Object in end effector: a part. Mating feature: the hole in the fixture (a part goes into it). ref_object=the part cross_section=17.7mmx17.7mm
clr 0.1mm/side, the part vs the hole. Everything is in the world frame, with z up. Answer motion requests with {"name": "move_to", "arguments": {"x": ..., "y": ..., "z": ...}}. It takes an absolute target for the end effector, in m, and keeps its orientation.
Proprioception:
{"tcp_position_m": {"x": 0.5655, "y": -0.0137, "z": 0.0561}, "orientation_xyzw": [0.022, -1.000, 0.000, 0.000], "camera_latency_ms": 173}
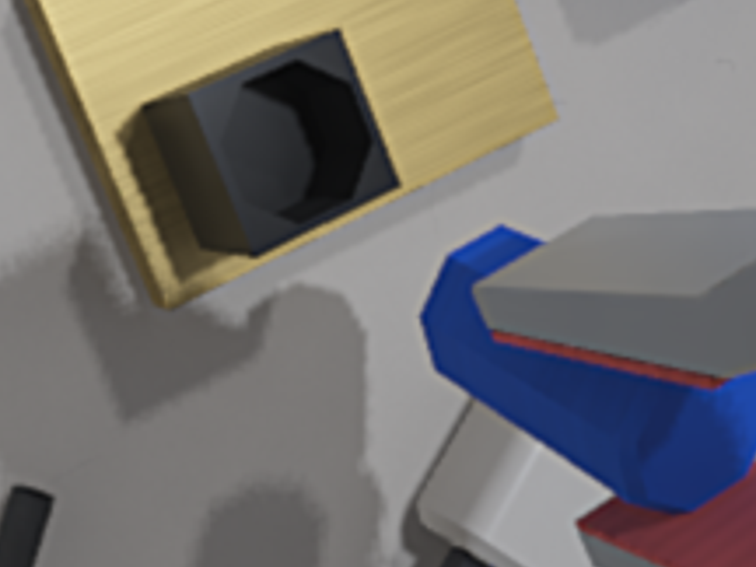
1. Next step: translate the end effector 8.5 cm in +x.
{"name": "move_to", "arguments": {"x": 0.6505, "y": -0.0137, "z": 0.0561}}
